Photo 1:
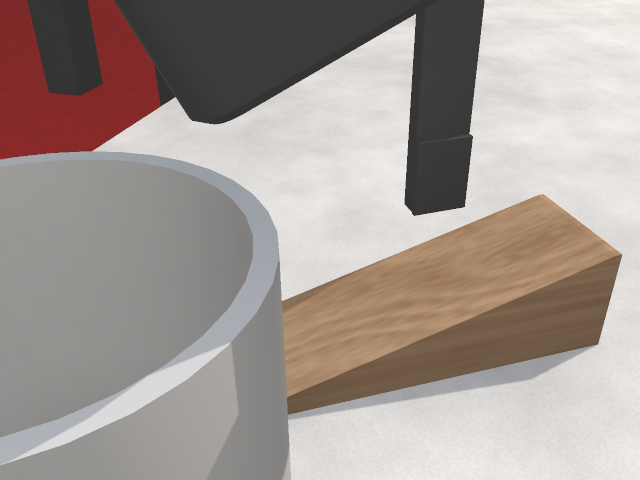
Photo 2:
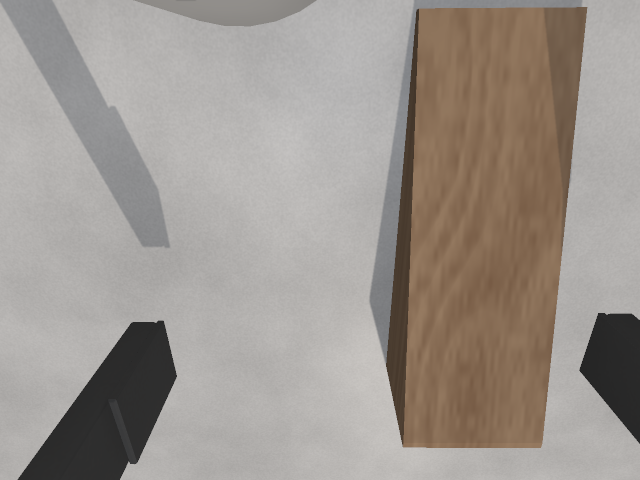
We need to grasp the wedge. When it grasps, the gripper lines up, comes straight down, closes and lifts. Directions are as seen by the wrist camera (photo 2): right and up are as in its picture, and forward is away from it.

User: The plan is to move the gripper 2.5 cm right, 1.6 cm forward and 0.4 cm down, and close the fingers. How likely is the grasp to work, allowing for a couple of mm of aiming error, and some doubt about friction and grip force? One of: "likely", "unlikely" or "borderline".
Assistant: likely

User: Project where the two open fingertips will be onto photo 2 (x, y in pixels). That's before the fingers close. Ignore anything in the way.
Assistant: [272, 347] and [634, 341]

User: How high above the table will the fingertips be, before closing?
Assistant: 1.6 cm

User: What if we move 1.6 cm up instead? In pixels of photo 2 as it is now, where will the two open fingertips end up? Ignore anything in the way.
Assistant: [171, 289] and [587, 281]
